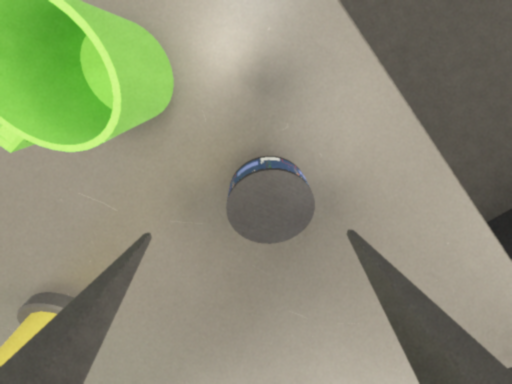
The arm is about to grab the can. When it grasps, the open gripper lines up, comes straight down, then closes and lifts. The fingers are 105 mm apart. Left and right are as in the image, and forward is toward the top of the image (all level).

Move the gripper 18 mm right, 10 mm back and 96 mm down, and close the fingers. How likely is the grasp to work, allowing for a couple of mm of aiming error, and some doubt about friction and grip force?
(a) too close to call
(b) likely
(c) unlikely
a
